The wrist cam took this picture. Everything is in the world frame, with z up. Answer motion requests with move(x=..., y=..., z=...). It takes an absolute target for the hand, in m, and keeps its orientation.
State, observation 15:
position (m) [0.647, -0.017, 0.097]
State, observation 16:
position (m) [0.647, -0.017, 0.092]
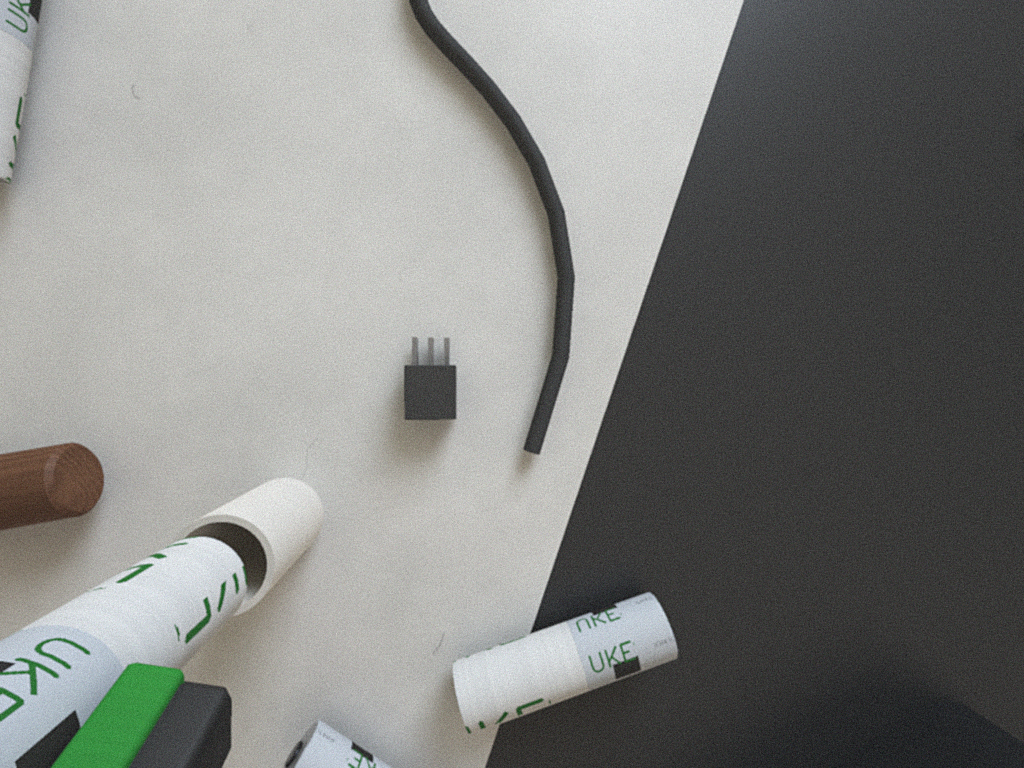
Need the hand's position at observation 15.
[0.647, -0.017, 0.097]
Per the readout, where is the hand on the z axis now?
0.092 m
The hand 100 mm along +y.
move(x=0.647, y=0.083, z=0.092)
